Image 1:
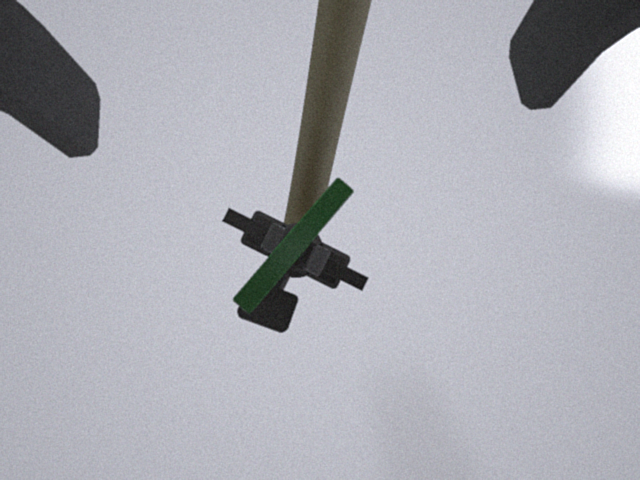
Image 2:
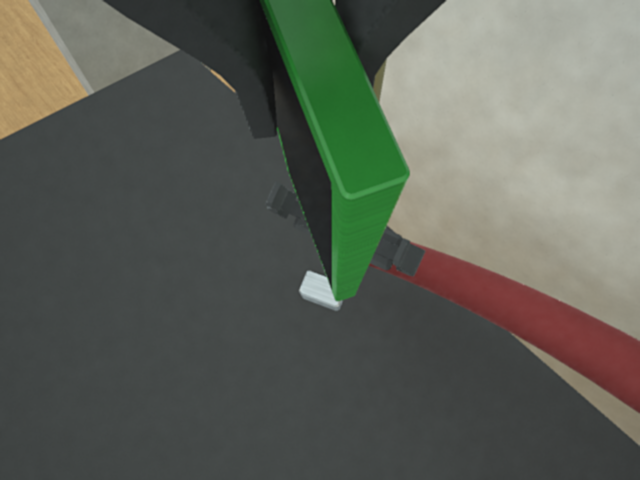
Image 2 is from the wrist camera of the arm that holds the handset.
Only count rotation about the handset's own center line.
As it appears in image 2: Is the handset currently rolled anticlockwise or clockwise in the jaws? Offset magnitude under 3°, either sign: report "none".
Anticlockwise
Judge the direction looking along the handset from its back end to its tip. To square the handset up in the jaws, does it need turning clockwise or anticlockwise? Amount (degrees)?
Clockwise, 14°
